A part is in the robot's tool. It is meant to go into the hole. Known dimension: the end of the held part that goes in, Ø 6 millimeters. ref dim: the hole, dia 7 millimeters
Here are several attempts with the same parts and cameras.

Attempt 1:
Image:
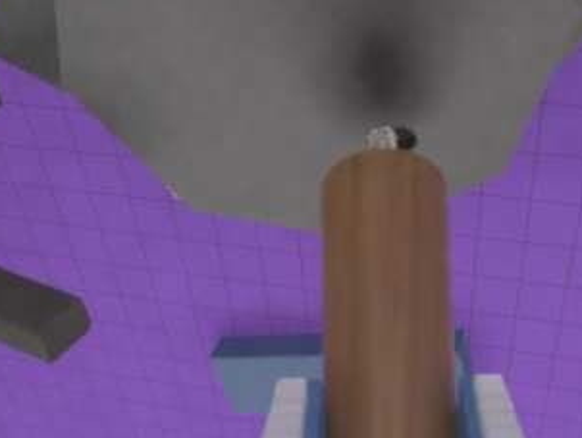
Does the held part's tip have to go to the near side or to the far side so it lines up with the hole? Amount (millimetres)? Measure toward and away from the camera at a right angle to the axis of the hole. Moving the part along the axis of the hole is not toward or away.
Far side, 6.1 mm

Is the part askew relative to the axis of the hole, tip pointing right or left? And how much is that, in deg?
Right, 1 degree

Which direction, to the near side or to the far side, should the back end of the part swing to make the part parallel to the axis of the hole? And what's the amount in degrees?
Near side, 8 degrees

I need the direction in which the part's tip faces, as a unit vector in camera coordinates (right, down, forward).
[-0.02, -0.88, 0.47]

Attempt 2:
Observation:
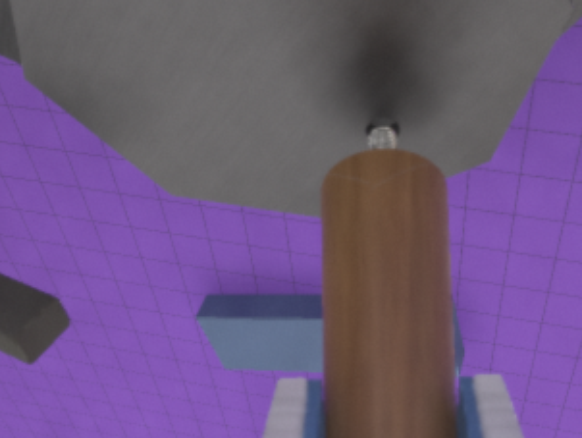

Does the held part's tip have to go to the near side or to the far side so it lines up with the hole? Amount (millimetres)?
0.0 mm

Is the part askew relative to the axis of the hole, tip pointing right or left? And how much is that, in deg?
0 degrees

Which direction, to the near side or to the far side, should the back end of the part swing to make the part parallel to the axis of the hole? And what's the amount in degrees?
0 degrees

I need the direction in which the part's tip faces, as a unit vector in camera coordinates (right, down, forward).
[-0.02, -0.88, 0.47]
